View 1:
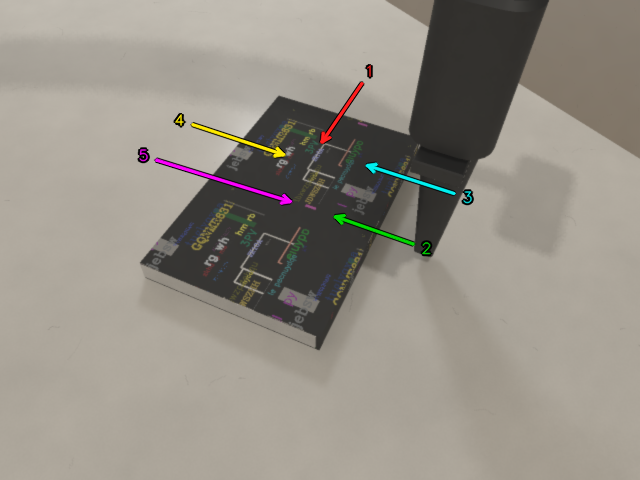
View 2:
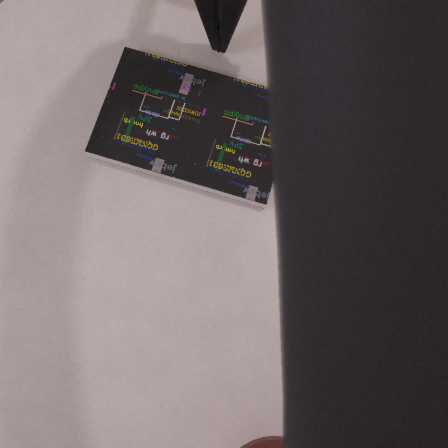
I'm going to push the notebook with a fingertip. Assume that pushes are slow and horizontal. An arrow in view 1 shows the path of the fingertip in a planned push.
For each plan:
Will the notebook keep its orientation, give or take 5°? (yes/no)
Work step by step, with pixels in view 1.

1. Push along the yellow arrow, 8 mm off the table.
Center of mass: [295, 201]
Path: [192, 124] to [283, 154]
Looking along the push, its line passes 31 mm left of the center of mass.
Pushing on the left turns it clockwise.
Answer: no
